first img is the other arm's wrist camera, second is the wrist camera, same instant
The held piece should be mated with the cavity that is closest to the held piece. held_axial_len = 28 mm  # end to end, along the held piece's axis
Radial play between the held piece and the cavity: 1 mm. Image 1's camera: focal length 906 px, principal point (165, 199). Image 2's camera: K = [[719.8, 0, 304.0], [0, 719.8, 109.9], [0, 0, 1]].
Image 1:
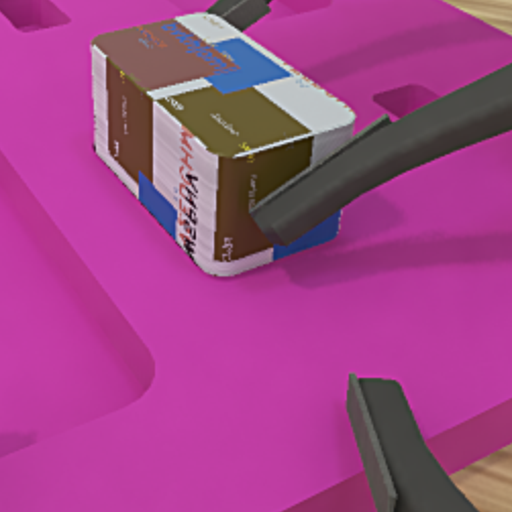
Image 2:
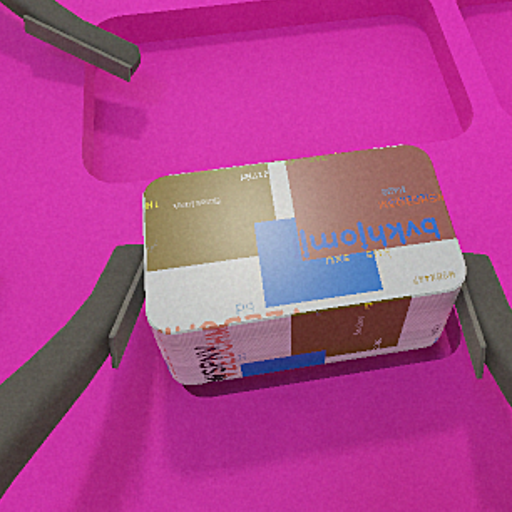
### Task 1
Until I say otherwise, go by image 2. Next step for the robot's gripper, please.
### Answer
Move the held piece 3.1 mm to the right and 1.0 mm nearer to the camera. Then guide it straight in.
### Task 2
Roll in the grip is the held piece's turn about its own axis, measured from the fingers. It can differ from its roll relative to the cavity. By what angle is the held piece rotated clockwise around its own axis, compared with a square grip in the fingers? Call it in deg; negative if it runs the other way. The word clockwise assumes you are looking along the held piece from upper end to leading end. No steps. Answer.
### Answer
-10.9
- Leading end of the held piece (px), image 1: (209, 187)
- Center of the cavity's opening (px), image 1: (208, 182)
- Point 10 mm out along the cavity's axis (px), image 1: (210, 144)
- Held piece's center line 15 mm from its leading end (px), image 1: (211, 128)
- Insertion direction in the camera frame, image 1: [0.00, 0.82, 0.58]
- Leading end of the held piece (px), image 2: (298, 292)
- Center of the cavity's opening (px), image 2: (313, 298)
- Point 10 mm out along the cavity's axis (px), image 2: (313, 278)
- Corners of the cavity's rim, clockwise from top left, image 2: (171, 248), (424, 211), (468, 354), (180, 402)
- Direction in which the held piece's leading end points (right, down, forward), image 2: [-0.01, 0.61, 0.79]
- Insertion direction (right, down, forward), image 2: [-0.01, 0.62, 0.79]
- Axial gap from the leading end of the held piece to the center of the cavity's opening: 0.9 mm
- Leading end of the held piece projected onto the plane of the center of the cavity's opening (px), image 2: (298, 294)
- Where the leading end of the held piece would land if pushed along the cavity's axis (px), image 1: (209, 190)
